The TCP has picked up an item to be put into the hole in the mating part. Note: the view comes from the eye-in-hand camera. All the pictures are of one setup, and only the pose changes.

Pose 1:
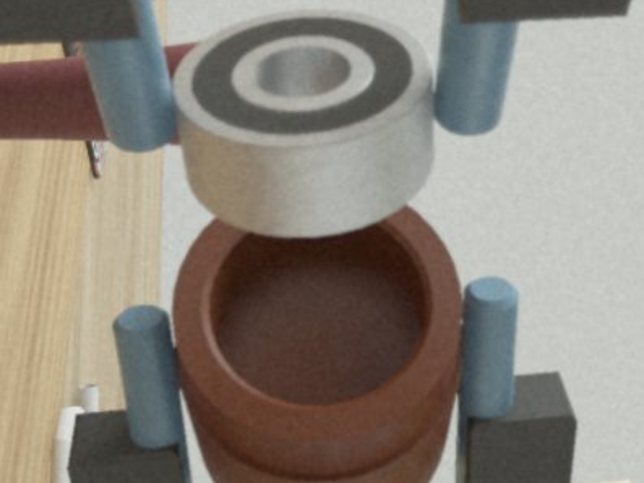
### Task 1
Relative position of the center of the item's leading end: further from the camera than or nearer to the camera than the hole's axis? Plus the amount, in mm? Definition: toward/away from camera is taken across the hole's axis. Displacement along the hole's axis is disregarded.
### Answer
5.4 mm further

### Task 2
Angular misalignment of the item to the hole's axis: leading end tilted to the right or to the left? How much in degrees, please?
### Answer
2° right

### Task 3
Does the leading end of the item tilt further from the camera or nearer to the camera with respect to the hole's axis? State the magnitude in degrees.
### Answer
20° nearer

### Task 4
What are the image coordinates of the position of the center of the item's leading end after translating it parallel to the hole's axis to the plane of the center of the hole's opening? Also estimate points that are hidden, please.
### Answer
[315, 270]

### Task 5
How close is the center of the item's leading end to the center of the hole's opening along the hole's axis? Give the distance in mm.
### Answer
34.9 mm

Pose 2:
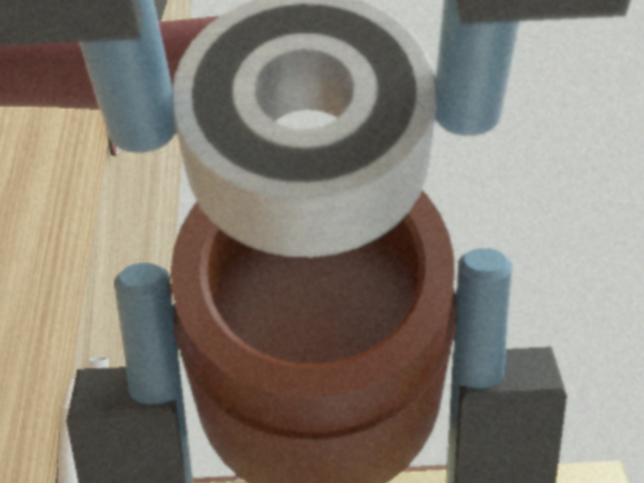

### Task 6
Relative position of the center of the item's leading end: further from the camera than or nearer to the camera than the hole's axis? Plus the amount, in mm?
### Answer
0.0 mm

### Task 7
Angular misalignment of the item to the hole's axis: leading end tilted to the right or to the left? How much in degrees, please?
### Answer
0°

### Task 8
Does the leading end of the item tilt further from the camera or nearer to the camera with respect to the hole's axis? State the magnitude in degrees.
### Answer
0°

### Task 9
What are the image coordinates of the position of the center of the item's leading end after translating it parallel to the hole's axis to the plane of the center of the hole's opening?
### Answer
[313, 261]

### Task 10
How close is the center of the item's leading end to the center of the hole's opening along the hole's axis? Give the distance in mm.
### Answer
34.5 mm
